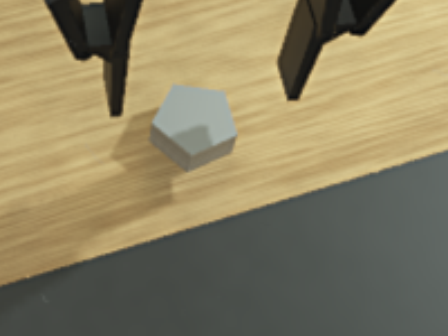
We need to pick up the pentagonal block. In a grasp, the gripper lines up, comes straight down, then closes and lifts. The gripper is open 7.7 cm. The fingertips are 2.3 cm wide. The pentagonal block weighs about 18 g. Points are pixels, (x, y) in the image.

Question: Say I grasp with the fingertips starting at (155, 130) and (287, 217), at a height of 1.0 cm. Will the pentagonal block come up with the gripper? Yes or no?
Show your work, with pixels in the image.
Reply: Way in: a finger hits the pentagonal block at (169, 109).
Answer: No
